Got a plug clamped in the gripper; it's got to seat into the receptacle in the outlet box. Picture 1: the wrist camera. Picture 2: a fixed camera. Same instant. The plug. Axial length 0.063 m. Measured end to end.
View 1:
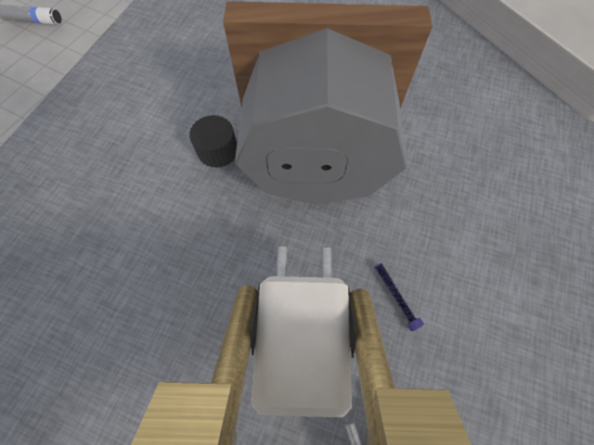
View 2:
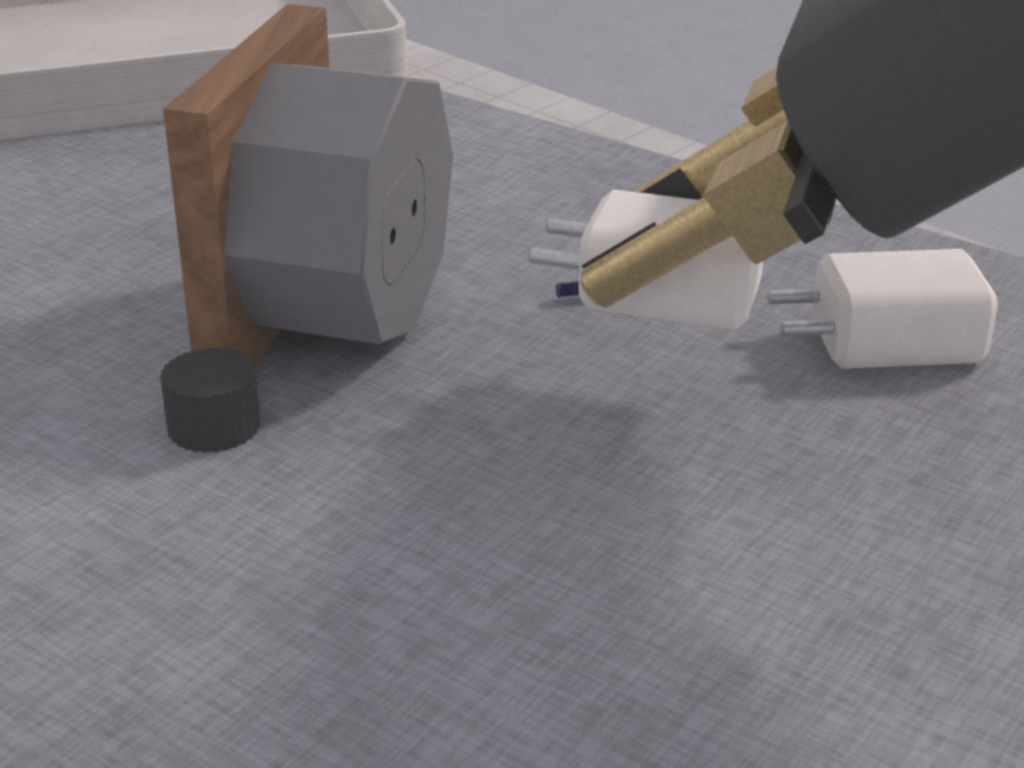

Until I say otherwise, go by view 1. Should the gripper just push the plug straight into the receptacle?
Yes. It's lined up and straight, so push it straight in.
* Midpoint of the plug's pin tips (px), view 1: [304, 247]
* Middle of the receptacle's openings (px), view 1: [306, 167]
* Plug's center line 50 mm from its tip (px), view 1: [301, 374]
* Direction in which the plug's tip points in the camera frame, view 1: [0.02, -0.92, 0.40]
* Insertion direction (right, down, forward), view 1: [0.03, -0.92, 0.40]
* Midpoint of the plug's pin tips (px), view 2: [538, 240]
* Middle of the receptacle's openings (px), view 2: [403, 221]
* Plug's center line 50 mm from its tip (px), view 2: [711, 263]
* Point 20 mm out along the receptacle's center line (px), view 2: [469, 230]
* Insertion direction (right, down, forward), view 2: [-0.96, -0.15, 0.23]
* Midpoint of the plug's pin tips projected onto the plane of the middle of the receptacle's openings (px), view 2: [403, 222]
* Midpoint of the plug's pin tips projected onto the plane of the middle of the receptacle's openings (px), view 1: [306, 167]
